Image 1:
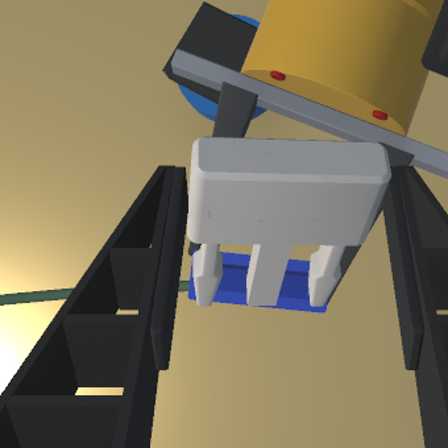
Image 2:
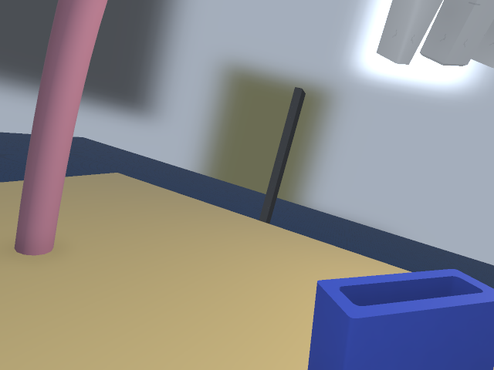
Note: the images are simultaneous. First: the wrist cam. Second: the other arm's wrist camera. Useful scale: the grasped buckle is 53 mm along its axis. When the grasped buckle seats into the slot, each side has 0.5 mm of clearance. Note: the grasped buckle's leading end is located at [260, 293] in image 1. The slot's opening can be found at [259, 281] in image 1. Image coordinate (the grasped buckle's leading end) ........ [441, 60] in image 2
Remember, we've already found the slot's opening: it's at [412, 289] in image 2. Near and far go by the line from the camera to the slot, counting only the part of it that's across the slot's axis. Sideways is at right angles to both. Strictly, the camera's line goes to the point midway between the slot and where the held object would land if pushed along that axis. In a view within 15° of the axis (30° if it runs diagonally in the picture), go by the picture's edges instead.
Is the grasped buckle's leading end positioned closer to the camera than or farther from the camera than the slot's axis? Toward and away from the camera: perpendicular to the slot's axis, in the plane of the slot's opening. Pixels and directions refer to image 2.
farther
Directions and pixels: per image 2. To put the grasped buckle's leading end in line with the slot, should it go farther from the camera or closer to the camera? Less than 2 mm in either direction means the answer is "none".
closer
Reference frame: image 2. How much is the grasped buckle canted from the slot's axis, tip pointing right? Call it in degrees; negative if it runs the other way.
-18
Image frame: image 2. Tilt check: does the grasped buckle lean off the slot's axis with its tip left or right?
left
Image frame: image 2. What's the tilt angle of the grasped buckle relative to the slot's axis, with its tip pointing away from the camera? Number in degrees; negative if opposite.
21
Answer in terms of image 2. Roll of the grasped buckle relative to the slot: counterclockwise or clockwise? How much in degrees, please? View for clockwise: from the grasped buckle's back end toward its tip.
7° counterclockwise
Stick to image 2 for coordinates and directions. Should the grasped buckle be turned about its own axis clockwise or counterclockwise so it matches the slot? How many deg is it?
7° clockwise
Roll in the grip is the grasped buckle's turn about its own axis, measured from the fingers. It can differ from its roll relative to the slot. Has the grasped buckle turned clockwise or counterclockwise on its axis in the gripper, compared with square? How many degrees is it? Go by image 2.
4° counterclockwise
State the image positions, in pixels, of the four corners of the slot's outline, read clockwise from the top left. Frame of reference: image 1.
[203, 261], [318, 273], [315, 300], [200, 288]
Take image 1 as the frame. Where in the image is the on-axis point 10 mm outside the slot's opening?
[261, 280]
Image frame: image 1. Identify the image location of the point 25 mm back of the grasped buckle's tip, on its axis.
[274, 236]
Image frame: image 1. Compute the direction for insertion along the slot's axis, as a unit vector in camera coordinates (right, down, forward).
[-0.07, 0.20, 0.98]
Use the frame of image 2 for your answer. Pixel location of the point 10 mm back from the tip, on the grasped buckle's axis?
[470, 6]
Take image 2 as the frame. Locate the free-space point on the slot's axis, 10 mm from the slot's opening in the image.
[419, 247]
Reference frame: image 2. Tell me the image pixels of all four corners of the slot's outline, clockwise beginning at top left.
[336, 286], [456, 275], [486, 292], [356, 306]
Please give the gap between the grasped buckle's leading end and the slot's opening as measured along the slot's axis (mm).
49.4
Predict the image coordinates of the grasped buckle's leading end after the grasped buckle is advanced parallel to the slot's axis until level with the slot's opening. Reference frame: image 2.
[404, 279]
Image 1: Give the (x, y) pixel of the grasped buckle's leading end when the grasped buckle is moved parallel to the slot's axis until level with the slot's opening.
[252, 294]
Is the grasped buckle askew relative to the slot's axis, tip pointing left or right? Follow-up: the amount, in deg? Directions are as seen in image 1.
4° left
